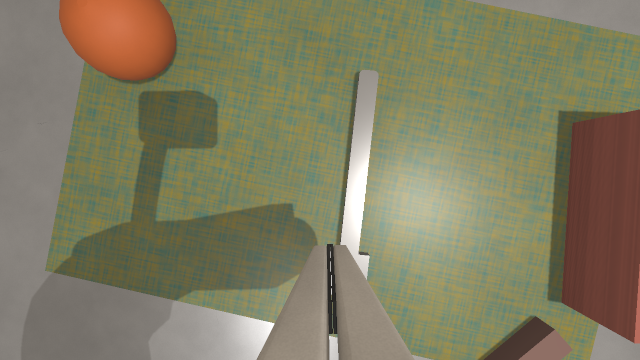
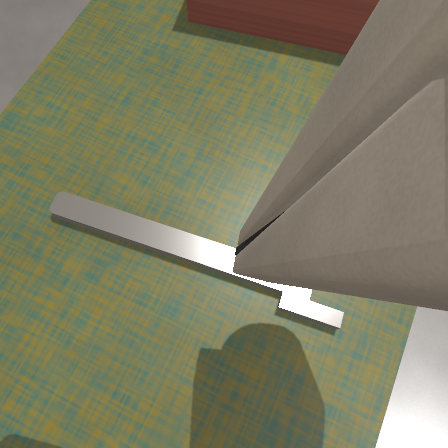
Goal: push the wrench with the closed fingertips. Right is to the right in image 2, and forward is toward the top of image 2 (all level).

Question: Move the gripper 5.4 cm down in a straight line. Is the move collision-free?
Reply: Yes
